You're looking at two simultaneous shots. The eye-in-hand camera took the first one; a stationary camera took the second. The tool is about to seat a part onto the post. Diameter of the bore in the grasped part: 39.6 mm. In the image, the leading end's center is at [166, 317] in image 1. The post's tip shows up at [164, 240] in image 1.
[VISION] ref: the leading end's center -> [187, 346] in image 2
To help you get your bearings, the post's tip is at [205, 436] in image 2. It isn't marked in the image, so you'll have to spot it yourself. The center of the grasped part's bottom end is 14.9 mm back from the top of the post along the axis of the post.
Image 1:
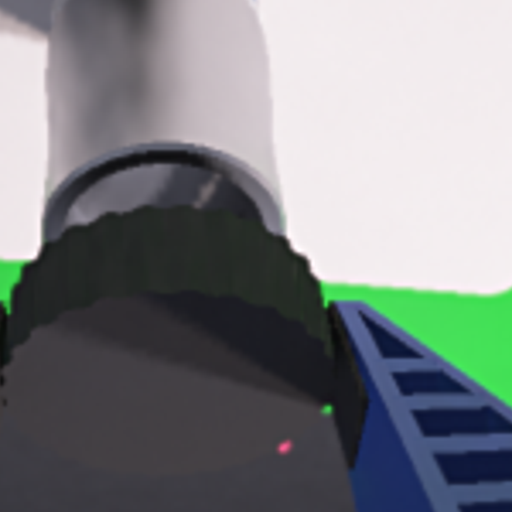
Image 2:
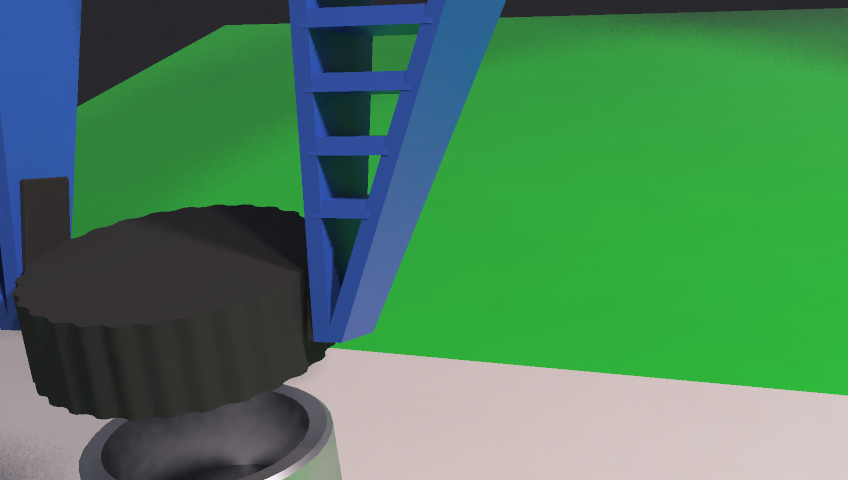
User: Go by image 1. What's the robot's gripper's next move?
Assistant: It's lined up and straight, so slide it straight on.
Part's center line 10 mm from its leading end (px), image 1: [168, 375]
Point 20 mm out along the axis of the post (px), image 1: [167, 345]
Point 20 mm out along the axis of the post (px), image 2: [182, 314]
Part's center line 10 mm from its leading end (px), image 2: [175, 284]
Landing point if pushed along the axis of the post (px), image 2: [205, 436]
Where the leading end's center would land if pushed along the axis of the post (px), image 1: [163, 240]
